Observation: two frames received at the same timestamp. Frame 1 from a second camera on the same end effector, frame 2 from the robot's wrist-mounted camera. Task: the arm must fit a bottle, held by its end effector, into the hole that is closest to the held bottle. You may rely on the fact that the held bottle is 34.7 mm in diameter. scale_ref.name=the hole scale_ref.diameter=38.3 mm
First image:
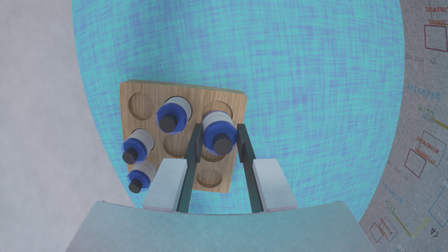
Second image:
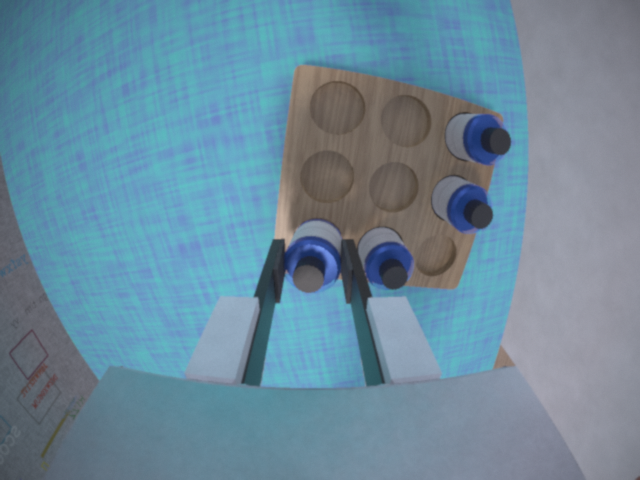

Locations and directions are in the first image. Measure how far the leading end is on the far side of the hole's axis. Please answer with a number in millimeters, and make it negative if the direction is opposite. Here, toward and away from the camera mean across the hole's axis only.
6
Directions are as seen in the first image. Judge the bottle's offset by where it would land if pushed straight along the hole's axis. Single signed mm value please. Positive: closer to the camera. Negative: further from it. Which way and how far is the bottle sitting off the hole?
-6
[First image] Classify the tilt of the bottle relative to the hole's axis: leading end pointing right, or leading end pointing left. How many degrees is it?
Left, 7°
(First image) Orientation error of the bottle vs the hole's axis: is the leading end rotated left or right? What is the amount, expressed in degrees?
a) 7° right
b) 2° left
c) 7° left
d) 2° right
c
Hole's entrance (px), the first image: x=217, y=115
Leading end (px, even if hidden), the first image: x=217, y=123
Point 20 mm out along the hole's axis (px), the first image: x=216, y=121
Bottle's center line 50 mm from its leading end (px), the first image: x=222, y=144
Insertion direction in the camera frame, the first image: [-0.02, -0.38, 0.93]
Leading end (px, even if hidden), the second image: x=318, y=241
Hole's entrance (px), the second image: x=317, y=241
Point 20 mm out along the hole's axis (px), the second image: x=318, y=252
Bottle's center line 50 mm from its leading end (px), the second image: x=308, y=275
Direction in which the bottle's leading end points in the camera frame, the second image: [0.09, -0.37, 0.92]
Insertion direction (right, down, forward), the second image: [-0.02, -0.38, 0.93]
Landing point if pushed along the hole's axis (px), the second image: x=317, y=234
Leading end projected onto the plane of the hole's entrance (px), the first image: x=217, y=120
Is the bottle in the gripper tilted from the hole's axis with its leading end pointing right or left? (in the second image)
Right
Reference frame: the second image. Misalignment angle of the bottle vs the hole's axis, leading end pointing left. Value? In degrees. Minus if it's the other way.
-7
